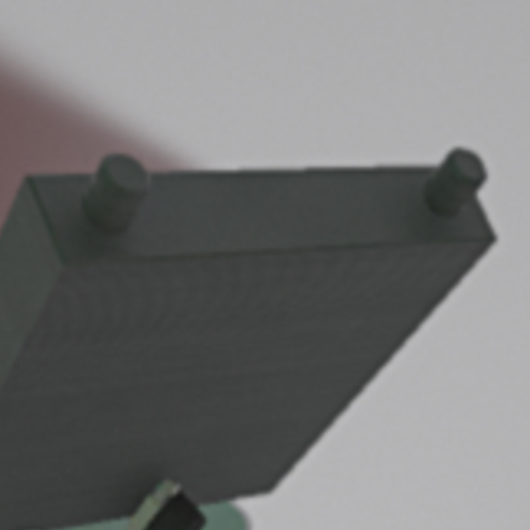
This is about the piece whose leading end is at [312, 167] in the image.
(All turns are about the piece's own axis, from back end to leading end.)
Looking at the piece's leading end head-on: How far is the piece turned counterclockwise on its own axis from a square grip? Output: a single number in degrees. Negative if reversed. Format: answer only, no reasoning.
-29
